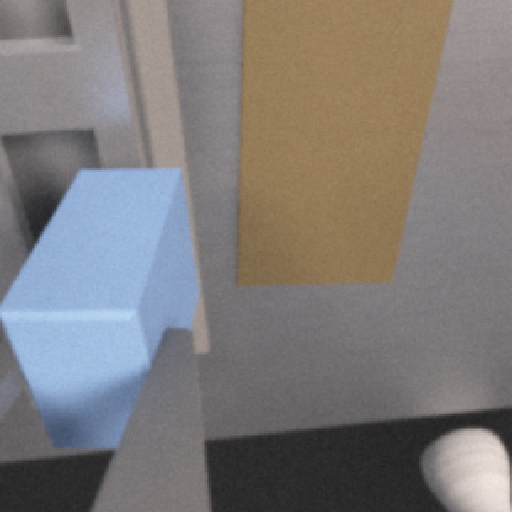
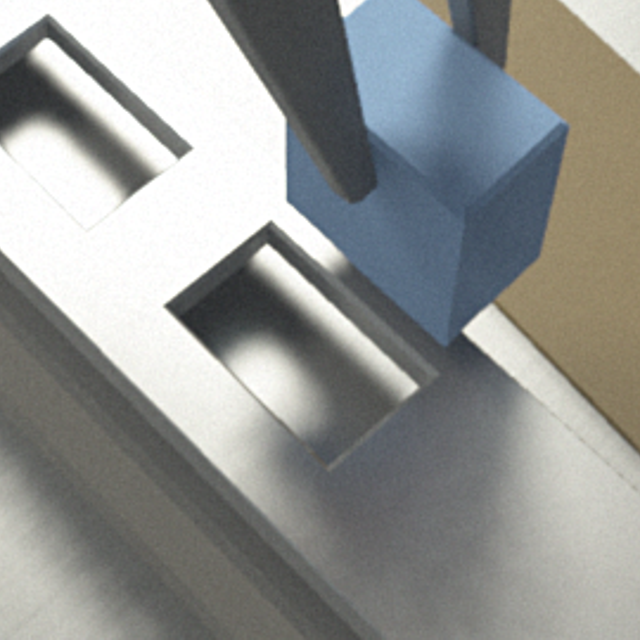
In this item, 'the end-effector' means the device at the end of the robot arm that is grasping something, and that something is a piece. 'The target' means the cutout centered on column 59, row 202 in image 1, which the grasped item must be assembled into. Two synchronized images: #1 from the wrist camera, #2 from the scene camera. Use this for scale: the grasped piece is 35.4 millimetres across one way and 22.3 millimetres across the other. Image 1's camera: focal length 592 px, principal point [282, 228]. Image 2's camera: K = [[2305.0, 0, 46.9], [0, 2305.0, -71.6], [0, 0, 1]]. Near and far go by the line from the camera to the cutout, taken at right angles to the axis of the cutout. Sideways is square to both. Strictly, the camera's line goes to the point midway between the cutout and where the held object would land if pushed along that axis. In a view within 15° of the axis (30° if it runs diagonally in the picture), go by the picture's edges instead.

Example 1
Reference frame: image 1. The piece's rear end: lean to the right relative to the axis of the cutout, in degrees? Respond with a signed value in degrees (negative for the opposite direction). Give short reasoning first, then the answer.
Leading end at [144, 232]
30 mm back along its center line: [113, 320]
If it were straight, that would be at [133, 319]
The difference has a component of 18.6 px to the left
At about 5.21 px/mm, that's 18.6 / 5.21 = 3.6 mm
Its rear end leans asin(3.6 / 30) = 7° that way, so its leading end points to the right
Answer: -7
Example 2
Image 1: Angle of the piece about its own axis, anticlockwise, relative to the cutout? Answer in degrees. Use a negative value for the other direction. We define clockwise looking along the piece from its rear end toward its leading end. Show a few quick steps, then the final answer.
Across its leading end, its midline runs from [102, 232] to [186, 231]
Matched to the cutout, that would run from [102, 232] to [186, 231]
So it's rolled about 0°
Answer: 0
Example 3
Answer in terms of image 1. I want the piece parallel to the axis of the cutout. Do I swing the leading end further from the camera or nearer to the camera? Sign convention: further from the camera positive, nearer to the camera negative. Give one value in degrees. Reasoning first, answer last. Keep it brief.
If it were straight, the piece would be seen about 35° from end-on
It's seen about 38° from end-on
Its rear end leans 38 - 35 = 3° further from the camera, so its leading end points nearer to the camera
Answer: 3
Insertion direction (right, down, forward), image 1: [-0.12, -0.57, 0.81]
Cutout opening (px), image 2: [299, 339]
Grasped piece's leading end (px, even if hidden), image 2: [410, 231]
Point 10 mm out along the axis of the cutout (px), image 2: [305, 310]
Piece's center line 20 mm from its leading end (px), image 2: [416, 176]
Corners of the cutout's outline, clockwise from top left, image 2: [169, 306], [271, 224], [431, 373], [329, 463]
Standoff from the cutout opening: 13.2 mm
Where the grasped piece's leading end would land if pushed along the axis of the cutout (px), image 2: [399, 271]
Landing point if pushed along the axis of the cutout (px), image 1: [148, 202]
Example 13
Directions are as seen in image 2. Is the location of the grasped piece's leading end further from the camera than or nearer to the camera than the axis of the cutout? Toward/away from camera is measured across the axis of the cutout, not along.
Further
